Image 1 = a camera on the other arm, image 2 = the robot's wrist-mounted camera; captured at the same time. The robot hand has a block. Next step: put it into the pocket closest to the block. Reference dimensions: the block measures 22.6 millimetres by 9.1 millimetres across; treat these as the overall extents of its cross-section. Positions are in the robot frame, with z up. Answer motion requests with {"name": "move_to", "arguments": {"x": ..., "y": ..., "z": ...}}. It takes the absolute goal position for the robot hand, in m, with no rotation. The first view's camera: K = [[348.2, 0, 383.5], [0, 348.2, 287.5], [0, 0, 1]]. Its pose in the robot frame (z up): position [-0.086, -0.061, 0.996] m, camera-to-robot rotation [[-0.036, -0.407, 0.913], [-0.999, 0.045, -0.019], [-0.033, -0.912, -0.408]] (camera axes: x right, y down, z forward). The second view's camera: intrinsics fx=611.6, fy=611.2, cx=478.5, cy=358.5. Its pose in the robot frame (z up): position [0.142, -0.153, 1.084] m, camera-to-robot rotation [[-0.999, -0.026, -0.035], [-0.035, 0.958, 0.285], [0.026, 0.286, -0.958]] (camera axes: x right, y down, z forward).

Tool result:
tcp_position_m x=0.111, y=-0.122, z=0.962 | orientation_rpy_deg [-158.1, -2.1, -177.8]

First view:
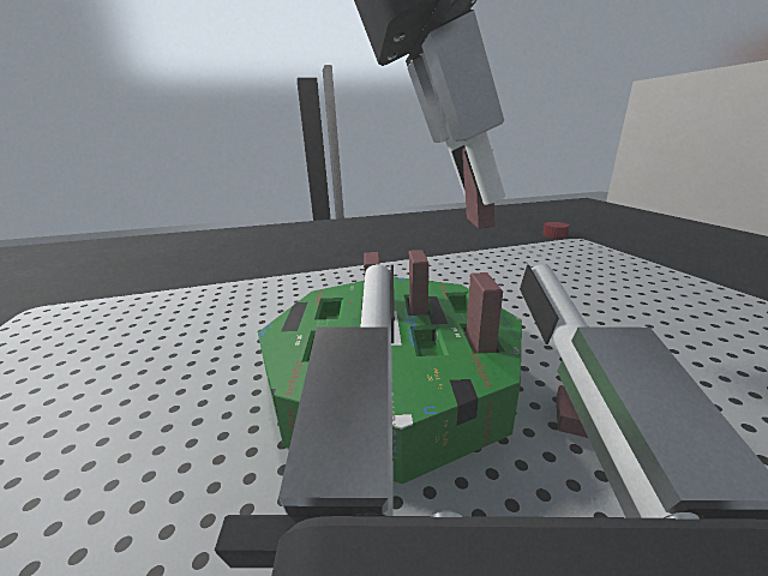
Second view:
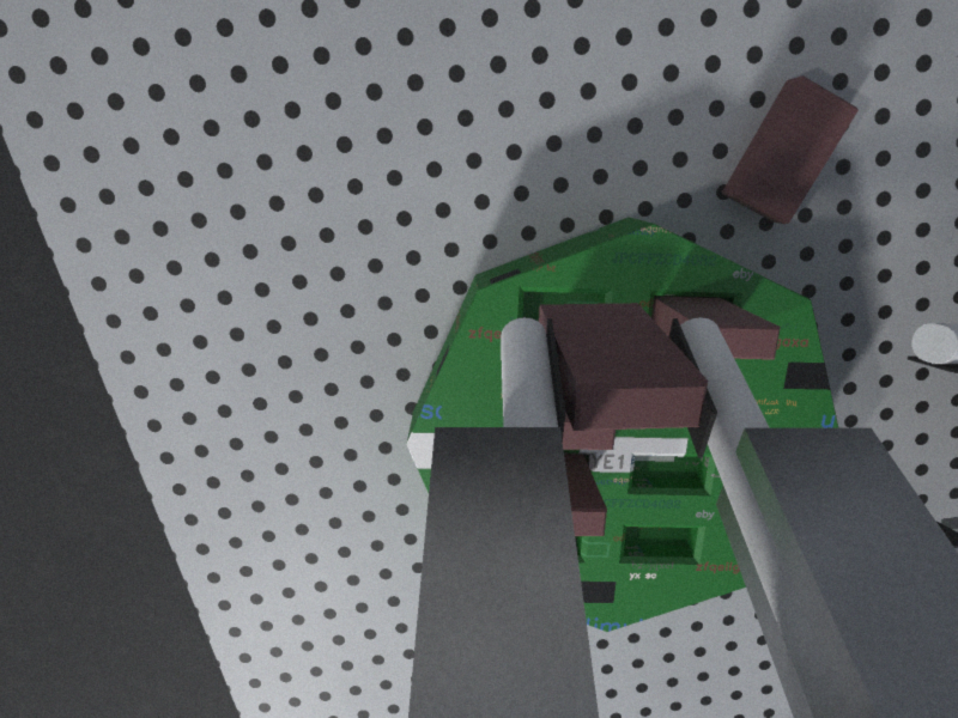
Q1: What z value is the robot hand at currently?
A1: 0.962 m
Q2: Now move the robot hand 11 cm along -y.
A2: {"name": "move_to", "arguments": {"x": 0.111, "y": -0.232, "z": 0.962}}
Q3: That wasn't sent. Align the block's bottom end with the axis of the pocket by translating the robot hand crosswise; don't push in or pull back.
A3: {"name": "move_to", "arguments": {"x": 0.108, "y": -0.113, "z": 0.962}}
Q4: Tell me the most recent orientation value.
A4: [-158.1, -2.1, -177.8]
